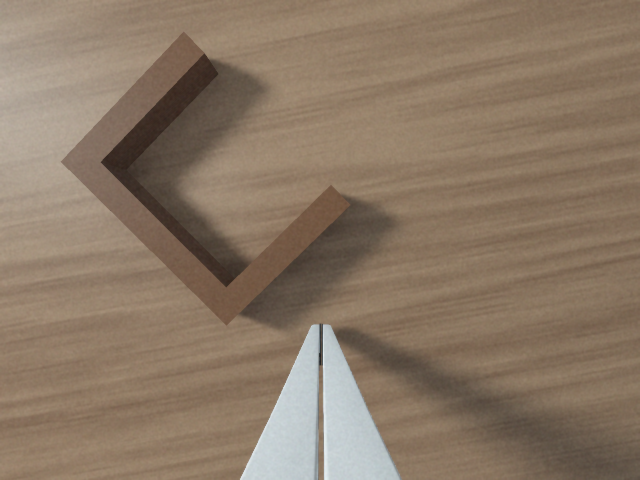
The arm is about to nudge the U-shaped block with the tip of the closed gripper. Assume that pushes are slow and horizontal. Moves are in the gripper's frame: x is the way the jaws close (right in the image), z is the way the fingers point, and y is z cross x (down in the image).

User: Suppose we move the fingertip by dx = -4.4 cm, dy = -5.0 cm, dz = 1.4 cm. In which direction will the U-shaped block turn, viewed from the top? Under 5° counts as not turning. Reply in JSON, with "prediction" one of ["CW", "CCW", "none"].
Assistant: {"prediction": "none"}

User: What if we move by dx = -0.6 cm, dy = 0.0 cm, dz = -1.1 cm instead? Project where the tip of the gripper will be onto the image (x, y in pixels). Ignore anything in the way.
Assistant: [310, 341]

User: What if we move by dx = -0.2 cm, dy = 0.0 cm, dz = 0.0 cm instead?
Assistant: [317, 328]

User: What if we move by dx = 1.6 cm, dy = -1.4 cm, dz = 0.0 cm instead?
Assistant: [348, 308]

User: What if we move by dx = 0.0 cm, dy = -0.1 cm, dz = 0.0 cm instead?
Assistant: [321, 327]

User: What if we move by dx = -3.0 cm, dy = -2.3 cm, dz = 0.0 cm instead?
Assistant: [269, 295]
